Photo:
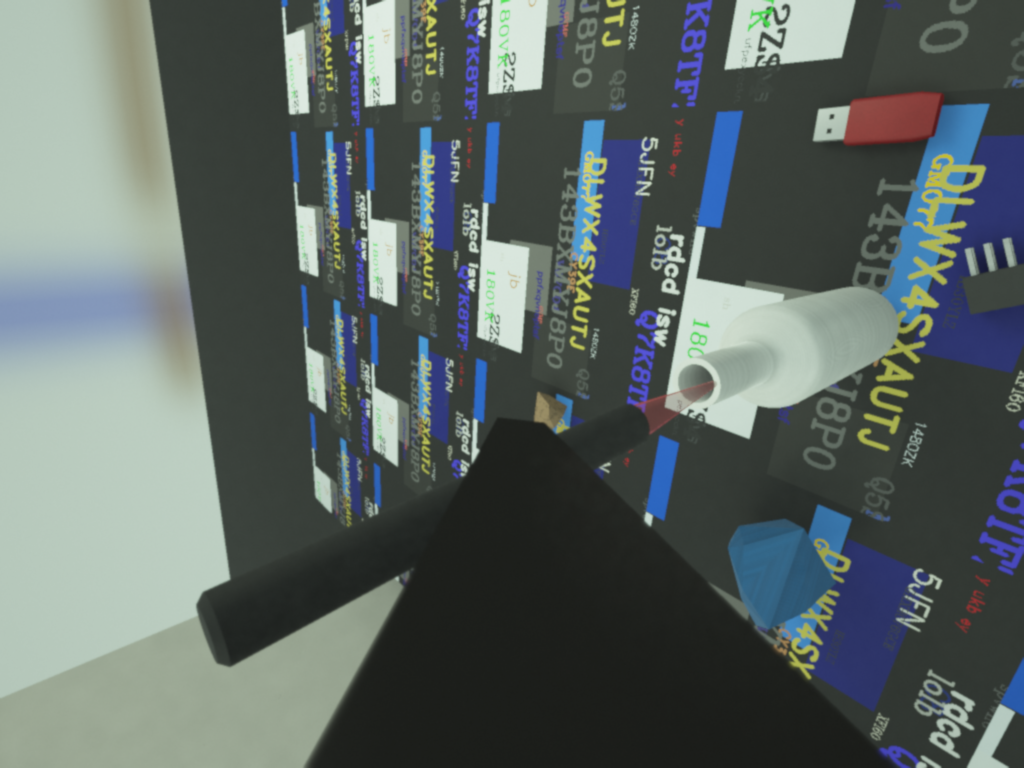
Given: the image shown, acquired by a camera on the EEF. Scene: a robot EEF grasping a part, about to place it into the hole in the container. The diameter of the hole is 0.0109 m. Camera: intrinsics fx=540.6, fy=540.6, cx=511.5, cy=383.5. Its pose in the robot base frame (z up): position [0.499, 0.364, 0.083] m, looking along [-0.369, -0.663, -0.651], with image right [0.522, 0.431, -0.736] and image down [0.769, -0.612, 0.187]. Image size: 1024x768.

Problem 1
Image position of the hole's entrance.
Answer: [695, 383]
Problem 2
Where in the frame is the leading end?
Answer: [714, 383]
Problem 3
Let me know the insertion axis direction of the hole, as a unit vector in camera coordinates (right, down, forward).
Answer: [0.74, -0.19, 0.65]
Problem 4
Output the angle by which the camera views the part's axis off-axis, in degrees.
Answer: 32.6
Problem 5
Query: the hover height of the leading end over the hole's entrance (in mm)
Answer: 11.9
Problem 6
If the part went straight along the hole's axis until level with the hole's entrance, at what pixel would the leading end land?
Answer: [737, 375]
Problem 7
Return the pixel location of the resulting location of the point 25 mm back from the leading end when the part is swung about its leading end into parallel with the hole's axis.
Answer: [656, 405]
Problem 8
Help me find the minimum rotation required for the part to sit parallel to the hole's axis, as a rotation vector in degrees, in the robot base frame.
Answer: [-4, -2, 0]
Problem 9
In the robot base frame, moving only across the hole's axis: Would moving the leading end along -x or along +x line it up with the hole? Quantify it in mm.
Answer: 5.7 mm -x
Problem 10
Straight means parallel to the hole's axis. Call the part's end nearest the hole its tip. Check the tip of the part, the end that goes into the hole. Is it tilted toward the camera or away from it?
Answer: Toward the camera
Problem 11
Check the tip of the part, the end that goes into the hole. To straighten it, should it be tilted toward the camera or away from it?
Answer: Away from it
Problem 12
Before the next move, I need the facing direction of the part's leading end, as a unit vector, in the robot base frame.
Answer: [-0.04, 0.06, -1.00]
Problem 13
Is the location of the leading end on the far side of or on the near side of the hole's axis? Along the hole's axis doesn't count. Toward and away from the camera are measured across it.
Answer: near side
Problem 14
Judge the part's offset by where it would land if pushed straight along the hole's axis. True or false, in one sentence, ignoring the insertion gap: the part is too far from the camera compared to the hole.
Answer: False, it is not too far from the camera.
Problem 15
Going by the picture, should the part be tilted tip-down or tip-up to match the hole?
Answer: tip-down
